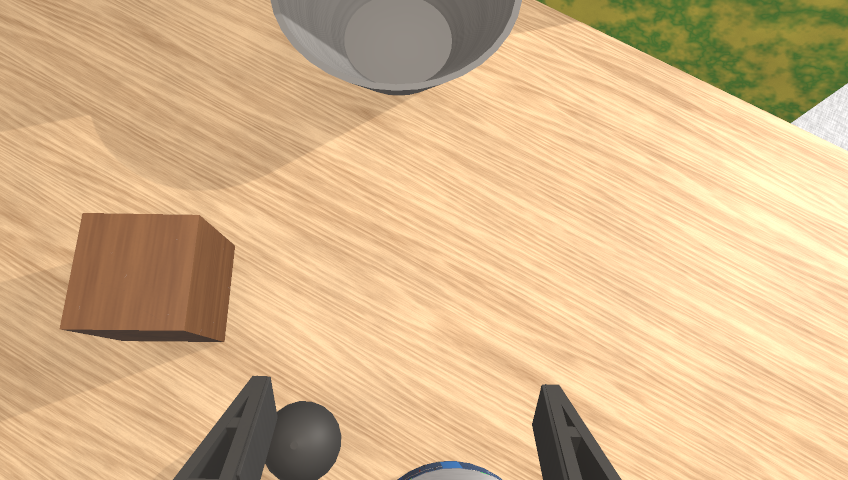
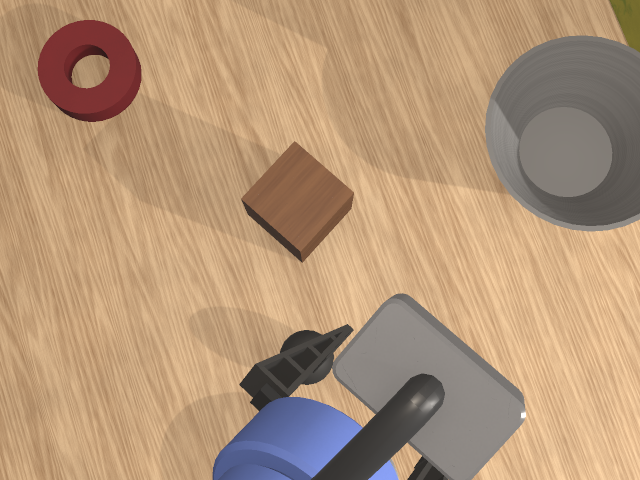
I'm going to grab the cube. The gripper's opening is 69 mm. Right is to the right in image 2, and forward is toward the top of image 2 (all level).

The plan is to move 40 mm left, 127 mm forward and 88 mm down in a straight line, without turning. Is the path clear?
No.
